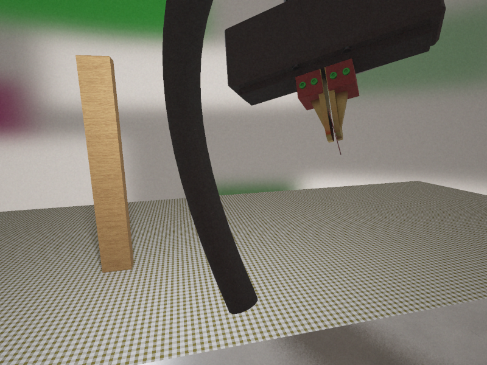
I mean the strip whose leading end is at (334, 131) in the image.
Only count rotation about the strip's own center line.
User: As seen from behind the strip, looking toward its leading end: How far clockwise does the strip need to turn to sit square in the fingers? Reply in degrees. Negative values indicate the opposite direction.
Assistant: -4
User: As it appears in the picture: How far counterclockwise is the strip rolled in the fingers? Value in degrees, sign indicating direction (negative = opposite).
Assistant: 4
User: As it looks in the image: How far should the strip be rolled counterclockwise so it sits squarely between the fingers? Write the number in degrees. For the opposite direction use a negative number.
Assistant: -4
